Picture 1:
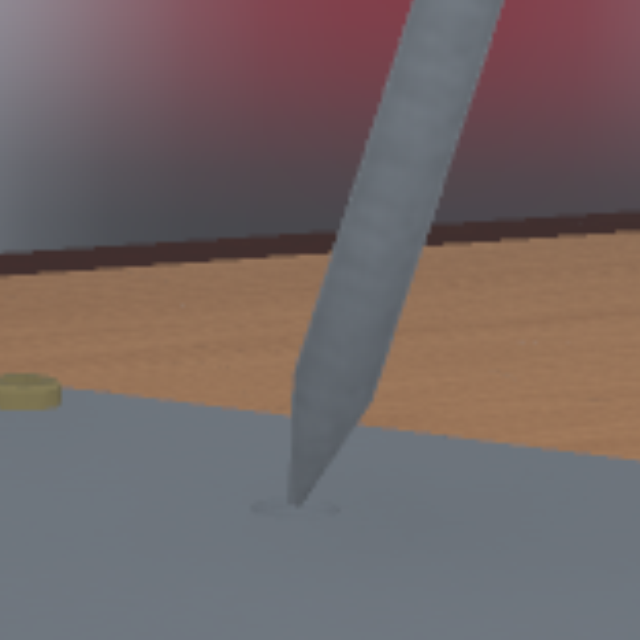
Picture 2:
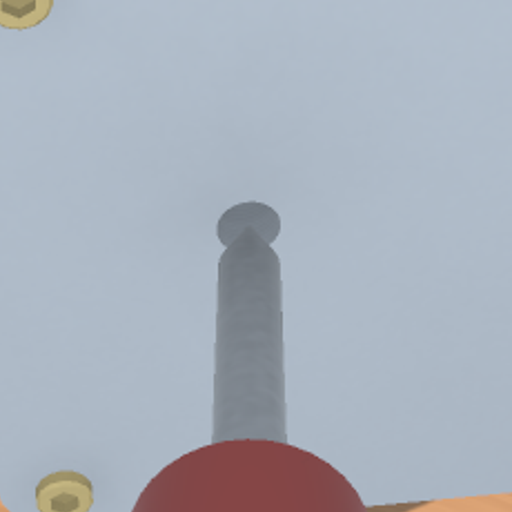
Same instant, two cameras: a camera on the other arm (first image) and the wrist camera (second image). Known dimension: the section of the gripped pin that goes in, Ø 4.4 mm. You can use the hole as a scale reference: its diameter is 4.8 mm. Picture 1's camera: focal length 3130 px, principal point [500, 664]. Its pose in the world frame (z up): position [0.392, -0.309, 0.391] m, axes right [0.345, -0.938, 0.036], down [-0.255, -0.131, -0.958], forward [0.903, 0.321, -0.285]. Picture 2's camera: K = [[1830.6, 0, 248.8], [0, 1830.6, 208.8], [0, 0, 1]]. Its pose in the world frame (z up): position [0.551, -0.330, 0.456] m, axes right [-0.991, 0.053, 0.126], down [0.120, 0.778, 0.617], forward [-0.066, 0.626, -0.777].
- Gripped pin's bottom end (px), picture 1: [294, 504]
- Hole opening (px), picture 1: [295, 508]
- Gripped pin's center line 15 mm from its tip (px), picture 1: [381, 238]
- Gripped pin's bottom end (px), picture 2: [249, 229]
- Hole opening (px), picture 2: [248, 227]
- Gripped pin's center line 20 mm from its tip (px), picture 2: [249, 357]
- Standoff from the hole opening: 0.2 mm
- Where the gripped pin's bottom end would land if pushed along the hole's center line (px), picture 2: [248, 227]
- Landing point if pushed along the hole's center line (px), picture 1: [294, 508]
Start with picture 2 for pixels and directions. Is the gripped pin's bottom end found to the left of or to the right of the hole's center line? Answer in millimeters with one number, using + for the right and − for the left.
0.0
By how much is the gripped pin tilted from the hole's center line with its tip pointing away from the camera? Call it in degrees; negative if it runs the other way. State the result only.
15.8
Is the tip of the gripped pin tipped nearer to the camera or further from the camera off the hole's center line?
Further
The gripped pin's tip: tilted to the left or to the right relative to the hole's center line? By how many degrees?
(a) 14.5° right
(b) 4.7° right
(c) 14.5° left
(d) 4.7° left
b
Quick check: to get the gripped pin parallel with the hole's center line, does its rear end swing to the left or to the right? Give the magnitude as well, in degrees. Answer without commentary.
4.7° right
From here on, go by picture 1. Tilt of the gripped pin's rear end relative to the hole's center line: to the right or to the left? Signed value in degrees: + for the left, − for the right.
-16.5
